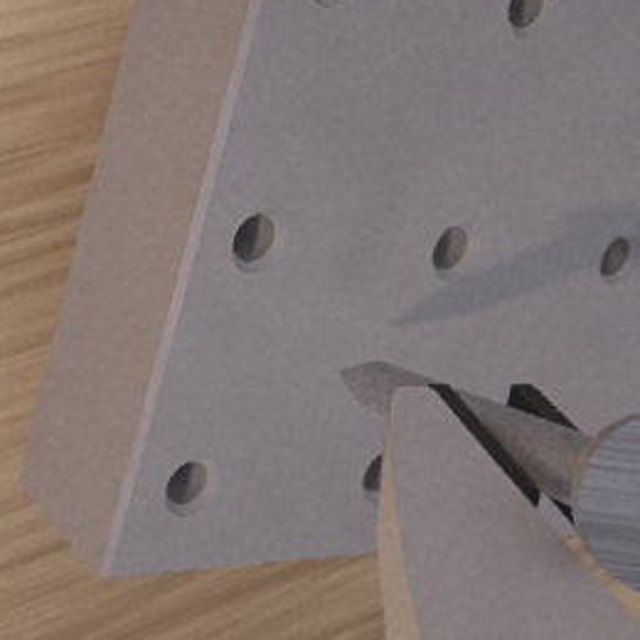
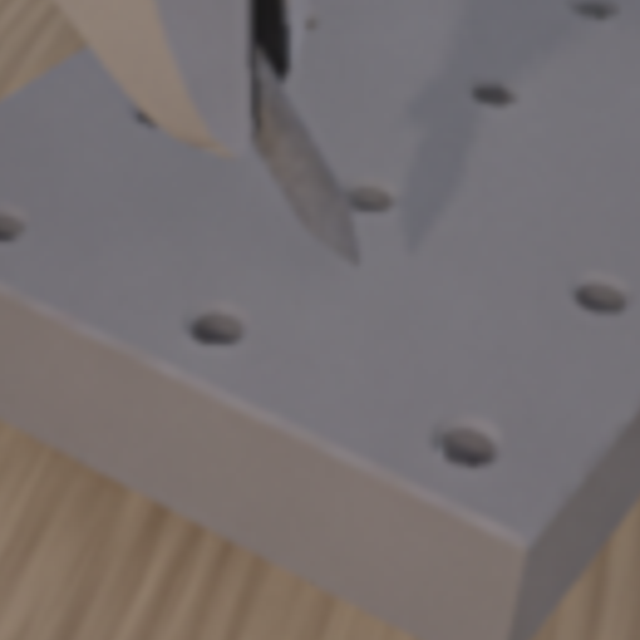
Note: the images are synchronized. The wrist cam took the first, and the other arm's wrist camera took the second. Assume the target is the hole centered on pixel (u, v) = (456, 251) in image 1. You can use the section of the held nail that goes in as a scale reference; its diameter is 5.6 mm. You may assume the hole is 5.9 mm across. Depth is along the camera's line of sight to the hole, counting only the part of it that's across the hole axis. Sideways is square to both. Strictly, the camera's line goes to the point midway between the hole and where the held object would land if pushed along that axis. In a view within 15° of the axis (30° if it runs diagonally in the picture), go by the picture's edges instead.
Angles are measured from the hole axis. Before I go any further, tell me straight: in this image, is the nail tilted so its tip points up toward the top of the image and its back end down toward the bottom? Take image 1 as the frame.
No

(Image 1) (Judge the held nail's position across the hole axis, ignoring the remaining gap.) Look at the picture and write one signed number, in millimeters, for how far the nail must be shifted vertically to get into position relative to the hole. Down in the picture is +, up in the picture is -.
-19.2 mm

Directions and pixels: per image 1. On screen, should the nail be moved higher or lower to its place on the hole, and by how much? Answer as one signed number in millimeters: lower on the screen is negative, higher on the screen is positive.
+19.2 mm

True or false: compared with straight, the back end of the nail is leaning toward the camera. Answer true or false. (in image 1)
true

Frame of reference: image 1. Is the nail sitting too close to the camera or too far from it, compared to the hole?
Too close

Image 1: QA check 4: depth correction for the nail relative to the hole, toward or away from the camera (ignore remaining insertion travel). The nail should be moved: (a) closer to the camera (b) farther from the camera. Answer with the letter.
b

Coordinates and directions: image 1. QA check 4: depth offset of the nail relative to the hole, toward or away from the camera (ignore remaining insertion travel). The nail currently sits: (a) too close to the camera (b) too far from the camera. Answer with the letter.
a
